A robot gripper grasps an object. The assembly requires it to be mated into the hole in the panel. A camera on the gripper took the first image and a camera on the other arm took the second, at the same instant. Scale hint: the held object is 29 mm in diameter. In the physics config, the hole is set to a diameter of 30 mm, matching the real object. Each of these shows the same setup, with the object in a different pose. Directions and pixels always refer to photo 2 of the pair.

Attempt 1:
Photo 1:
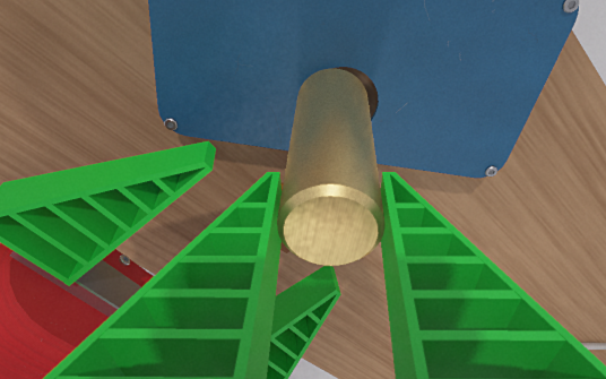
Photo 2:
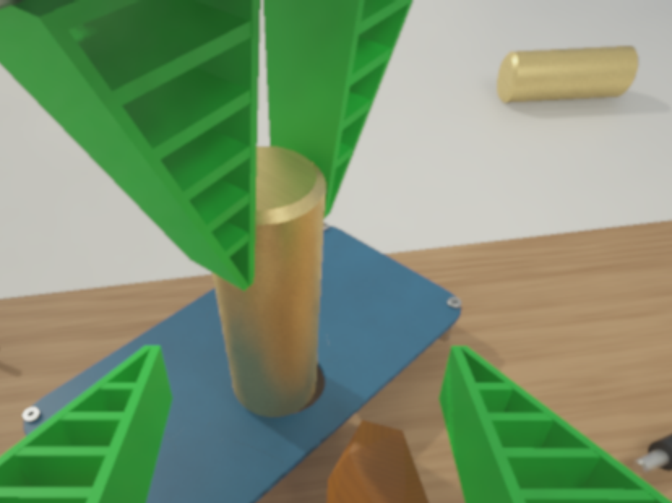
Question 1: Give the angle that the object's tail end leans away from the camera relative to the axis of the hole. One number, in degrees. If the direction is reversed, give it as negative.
-1
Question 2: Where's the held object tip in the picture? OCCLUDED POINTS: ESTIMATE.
(274, 385)

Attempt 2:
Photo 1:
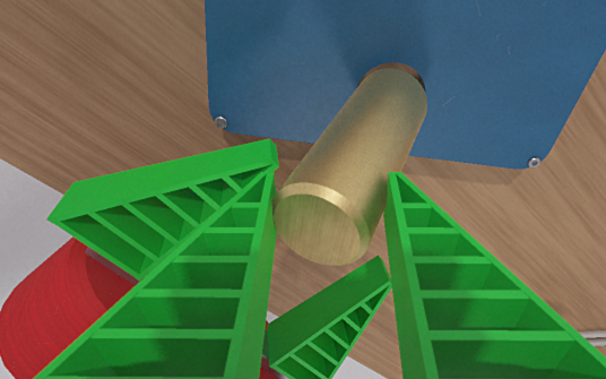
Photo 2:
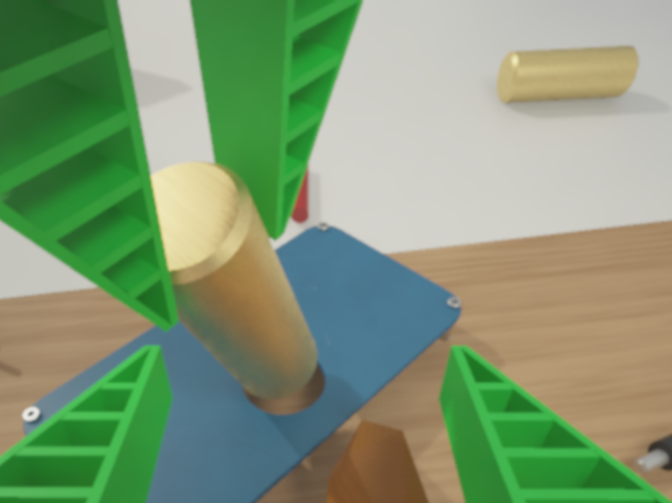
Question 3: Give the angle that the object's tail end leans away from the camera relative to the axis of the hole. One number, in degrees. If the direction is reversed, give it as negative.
-17
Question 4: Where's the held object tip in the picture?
(276, 360)

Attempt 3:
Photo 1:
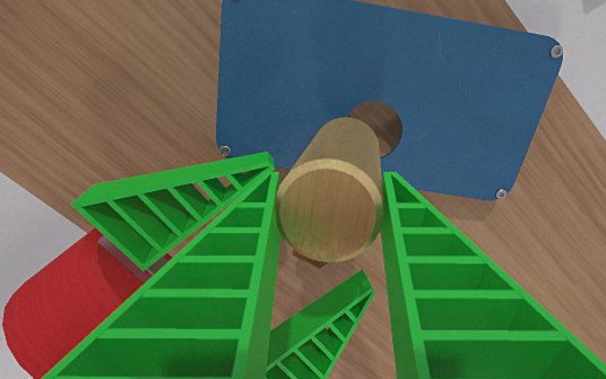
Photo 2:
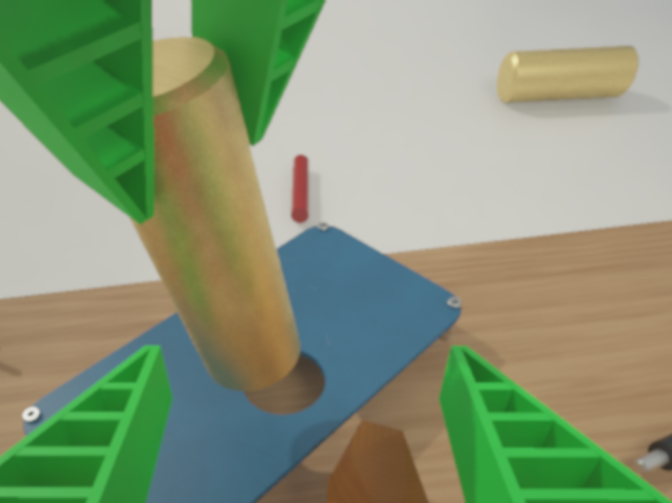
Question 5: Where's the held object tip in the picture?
(254, 356)

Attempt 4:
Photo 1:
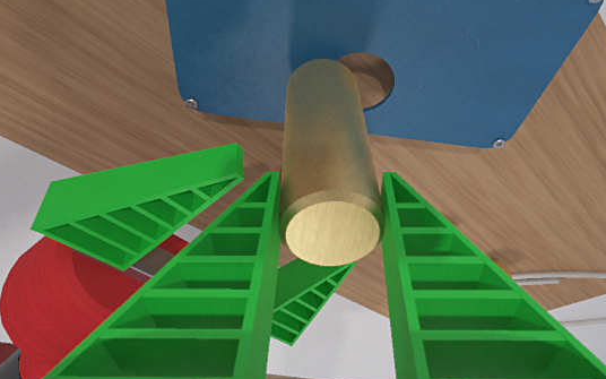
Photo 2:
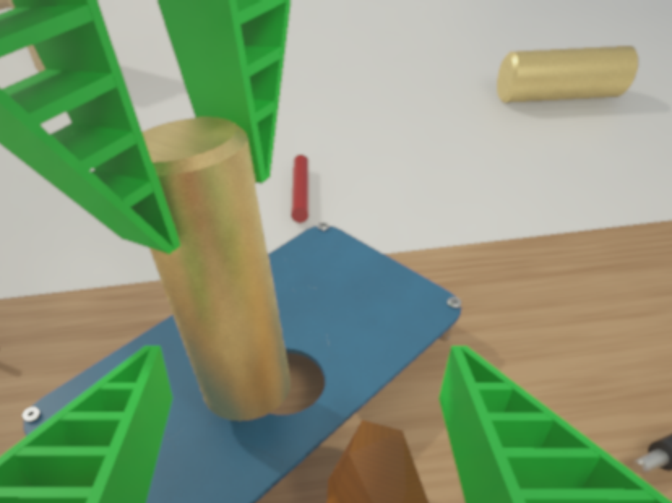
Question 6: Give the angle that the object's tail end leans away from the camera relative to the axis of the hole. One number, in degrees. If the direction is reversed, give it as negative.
8
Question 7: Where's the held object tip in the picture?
(248, 391)

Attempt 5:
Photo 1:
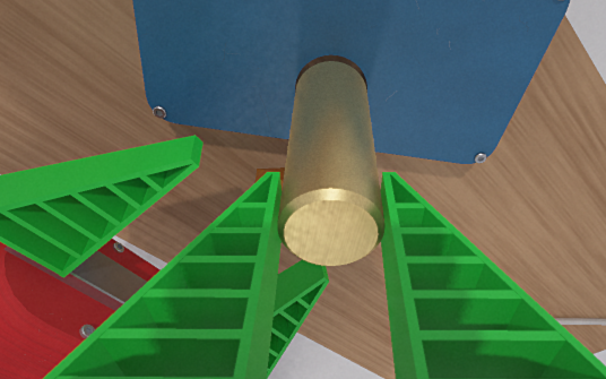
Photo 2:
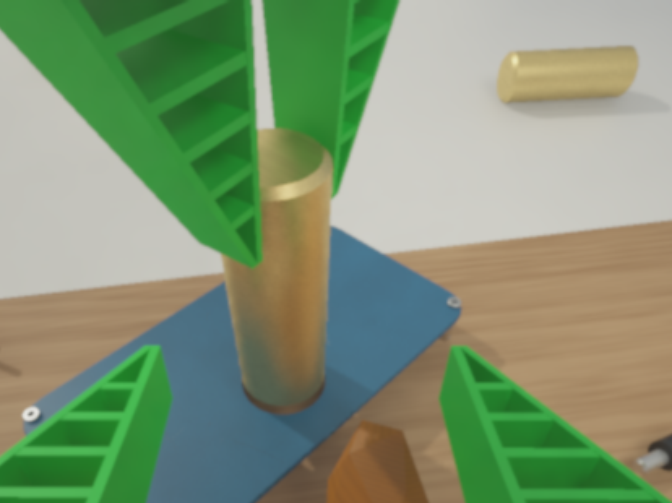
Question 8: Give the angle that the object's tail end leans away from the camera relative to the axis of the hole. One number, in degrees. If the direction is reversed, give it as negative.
0
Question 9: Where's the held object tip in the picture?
(283, 375)
